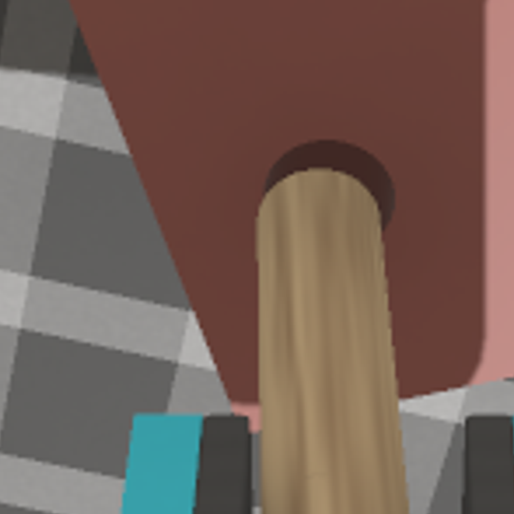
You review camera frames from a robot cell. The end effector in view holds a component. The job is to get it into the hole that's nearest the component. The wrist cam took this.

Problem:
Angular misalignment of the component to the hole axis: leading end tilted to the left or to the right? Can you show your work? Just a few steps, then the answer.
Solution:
Leading end at (318, 221)
20 mm back along its center line: (329, 406)
If it were straight, that would be at (292, 405)
The difference has a component of 36.1 px to the right
At about 17.67 px/mm, that's 36.1 / 17.67 = 2.0 mm
Its tail end leans asin(2.0 / 20) = 6° that way, so its leading end points to the left
So: left
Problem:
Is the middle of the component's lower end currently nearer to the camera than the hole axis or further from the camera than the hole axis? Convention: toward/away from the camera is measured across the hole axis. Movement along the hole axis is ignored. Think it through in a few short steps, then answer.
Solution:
Leading end at (318, 221), hole at (329, 197)
Gap along the axis ≈ 1.5 mm
Pushed straight in, it lands at (320, 209)
Its miss has a component of 13.3 px further from the camera
Scale that way ≈ 13.17 px/mm
Offset = 13.3 / 13.17 = 1.0 mm
So: further
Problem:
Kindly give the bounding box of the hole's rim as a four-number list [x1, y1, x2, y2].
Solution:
[263, 140, 395, 252]
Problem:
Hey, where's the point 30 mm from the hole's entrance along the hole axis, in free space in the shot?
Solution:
(290, 485)
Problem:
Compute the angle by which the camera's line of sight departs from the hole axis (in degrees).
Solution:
31
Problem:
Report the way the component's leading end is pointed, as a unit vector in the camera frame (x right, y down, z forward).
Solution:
[-0.09, -0.51, 0.85]
